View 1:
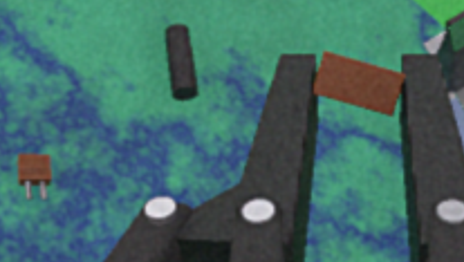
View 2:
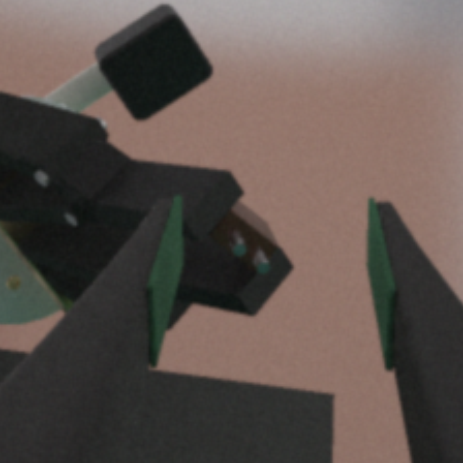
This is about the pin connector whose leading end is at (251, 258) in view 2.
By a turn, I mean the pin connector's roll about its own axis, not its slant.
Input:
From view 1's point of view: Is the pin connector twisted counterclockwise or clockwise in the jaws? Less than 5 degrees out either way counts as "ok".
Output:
clockwise
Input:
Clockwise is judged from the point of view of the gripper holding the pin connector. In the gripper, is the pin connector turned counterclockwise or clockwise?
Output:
clockwise
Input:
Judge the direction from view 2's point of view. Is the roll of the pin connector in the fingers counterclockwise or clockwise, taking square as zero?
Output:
counterclockwise
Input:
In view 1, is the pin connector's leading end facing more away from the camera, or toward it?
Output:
away
